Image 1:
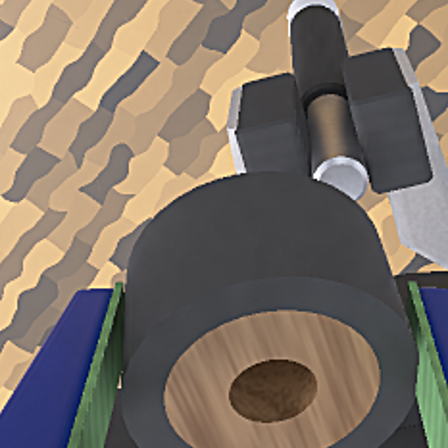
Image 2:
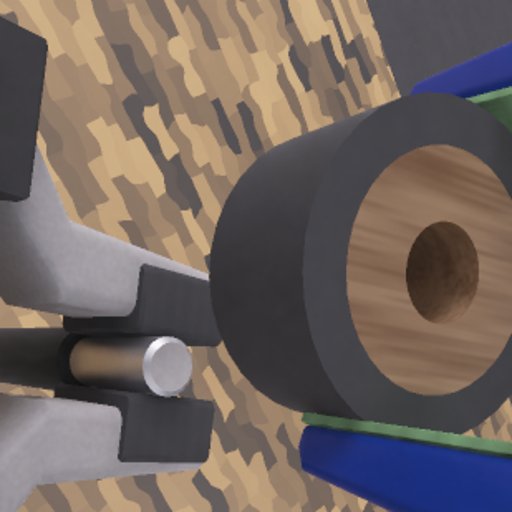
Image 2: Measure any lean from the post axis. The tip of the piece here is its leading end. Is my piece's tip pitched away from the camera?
Yes.

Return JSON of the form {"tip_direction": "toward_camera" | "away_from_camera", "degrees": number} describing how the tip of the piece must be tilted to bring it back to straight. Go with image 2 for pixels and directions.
{"tip_direction": "toward_camera", "degrees": 10}

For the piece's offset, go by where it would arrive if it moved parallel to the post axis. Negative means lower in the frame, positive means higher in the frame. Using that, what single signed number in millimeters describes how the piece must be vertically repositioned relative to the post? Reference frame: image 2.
-9.8 mm

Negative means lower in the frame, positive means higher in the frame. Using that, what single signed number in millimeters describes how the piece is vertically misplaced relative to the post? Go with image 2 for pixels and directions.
+9.8 mm

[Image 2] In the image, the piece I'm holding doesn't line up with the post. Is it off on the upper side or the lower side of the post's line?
upper

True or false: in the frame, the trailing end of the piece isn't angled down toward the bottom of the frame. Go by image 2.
False

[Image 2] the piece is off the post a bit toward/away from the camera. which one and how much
away, 5.8 mm

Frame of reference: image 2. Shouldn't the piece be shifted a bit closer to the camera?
Yes

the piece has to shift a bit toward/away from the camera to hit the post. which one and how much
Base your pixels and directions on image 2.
toward, 5.8 mm
